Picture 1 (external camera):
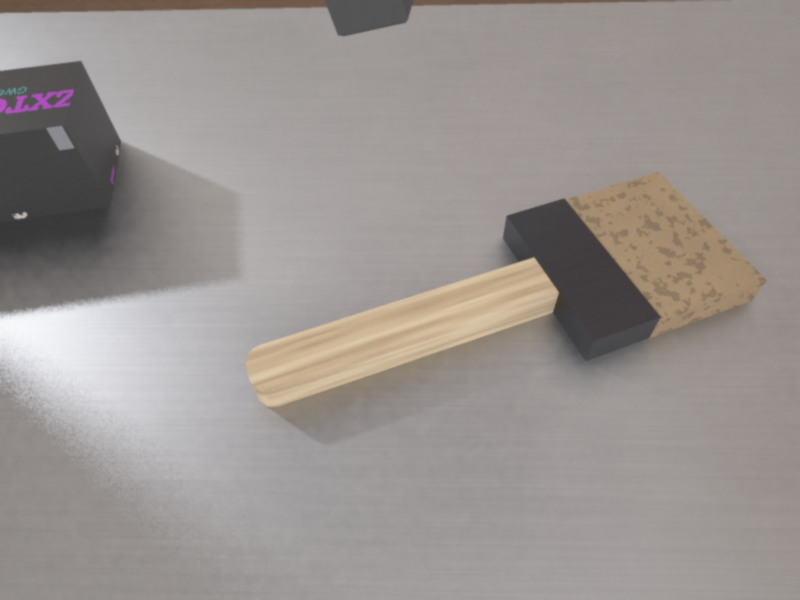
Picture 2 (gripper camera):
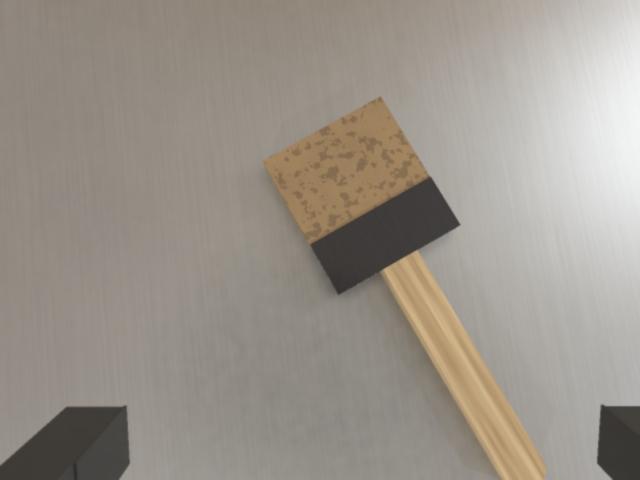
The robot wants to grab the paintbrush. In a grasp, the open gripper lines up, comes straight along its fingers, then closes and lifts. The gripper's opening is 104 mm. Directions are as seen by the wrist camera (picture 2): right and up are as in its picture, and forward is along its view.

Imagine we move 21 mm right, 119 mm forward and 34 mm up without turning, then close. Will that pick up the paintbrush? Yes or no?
Yes

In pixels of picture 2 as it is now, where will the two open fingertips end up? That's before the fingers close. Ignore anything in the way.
[274, 260] and [501, 260]

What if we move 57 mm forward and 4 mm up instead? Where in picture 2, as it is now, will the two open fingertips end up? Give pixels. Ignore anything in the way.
[192, 356] and [503, 355]

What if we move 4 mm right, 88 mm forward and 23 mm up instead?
[223, 292] and [486, 291]

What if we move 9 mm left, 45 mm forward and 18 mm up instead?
[154, 321] and [488, 320]
